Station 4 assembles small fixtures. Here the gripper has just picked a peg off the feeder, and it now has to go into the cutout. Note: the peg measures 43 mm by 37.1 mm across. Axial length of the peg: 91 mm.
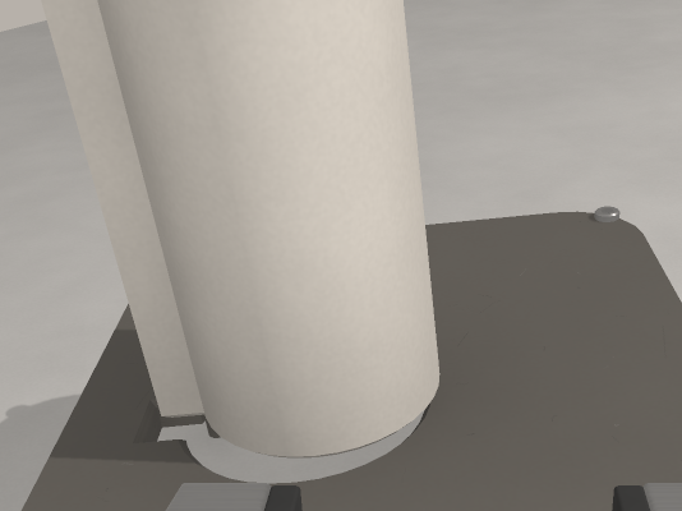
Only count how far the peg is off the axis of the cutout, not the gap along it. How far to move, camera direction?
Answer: 1.4 mm toward the camera.
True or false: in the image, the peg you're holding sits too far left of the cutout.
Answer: False
